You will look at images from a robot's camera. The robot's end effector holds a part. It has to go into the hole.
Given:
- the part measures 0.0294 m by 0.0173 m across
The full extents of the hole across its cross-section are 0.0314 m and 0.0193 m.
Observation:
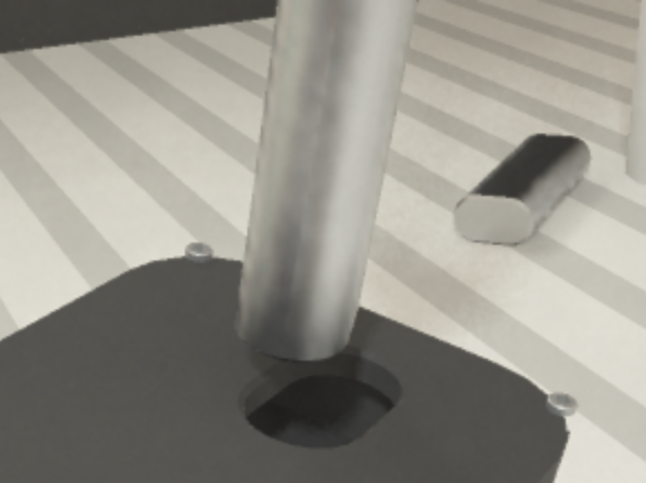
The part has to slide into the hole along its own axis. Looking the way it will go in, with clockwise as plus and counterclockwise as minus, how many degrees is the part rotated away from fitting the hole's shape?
-21.3°
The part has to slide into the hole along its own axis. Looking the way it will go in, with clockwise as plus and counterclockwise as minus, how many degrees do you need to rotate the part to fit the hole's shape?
+21.3°
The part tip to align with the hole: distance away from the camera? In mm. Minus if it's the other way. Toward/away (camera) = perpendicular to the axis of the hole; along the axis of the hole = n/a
-2.6
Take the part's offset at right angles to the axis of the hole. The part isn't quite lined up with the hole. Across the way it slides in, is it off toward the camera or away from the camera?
away
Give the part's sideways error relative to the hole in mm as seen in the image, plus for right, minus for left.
-6.3 mm
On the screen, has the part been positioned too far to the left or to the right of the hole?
It has been positioned too far to the left.
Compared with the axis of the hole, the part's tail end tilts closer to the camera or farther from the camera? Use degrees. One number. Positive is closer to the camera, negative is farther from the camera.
-0.3
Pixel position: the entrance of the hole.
(325, 393)
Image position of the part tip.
(297, 318)
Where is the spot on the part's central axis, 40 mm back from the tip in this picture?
(339, 61)
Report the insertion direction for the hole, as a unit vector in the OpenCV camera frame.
[-0.13, 0.78, 0.62]
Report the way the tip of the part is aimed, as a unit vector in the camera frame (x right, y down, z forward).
[-0.13, 0.78, 0.61]
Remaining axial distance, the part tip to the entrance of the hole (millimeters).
10.8 mm
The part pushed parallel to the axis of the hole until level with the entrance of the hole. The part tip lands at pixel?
(287, 377)
